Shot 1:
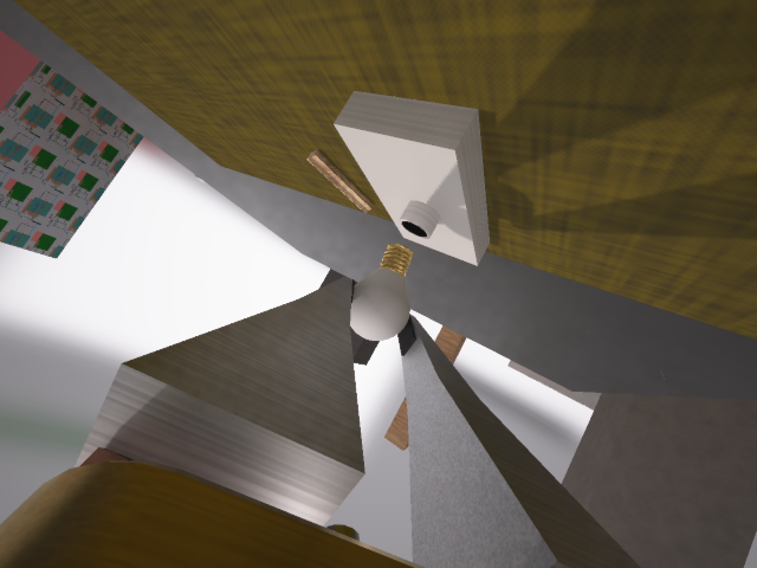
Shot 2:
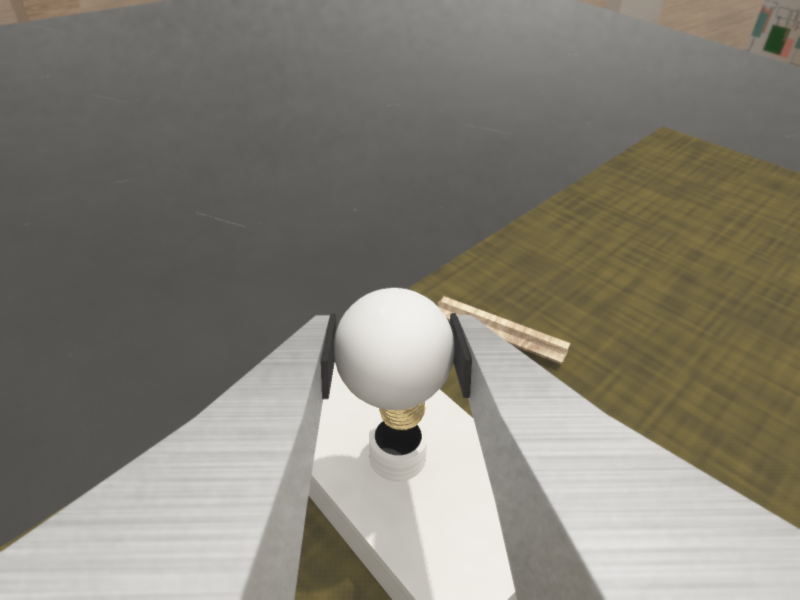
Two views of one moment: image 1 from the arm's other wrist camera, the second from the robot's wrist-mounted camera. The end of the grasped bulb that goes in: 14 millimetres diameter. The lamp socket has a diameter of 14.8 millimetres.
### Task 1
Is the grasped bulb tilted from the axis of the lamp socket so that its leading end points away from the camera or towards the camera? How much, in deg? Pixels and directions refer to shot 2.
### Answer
10.2 degrees away
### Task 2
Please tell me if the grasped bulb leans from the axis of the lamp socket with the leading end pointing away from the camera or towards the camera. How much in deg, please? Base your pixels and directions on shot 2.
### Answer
10.2 degrees away
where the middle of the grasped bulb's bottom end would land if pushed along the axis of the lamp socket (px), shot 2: (401, 436)
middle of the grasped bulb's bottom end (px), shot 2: (402, 409)
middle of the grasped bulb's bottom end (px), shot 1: (400, 250)
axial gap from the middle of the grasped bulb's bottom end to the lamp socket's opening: 13 mm
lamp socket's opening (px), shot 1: (414, 229)
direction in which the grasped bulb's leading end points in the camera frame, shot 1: [0.36, -0.89, 0.27]
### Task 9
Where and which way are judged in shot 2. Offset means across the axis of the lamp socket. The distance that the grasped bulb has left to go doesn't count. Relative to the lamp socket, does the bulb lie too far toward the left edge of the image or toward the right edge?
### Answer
It lies too far toward the right edge.
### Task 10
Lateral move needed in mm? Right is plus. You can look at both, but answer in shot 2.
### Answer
-1 mm
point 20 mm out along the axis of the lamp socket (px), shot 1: (395, 263)
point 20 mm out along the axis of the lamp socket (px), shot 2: (399, 393)
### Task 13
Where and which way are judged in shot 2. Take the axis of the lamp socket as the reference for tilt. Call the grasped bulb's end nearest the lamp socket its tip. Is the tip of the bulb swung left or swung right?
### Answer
It's swung right.
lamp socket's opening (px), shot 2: (398, 435)
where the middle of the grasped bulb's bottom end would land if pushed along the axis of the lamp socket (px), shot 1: (412, 228)
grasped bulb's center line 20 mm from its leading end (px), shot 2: (397, 373)
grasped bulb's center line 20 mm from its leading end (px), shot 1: (386, 285)
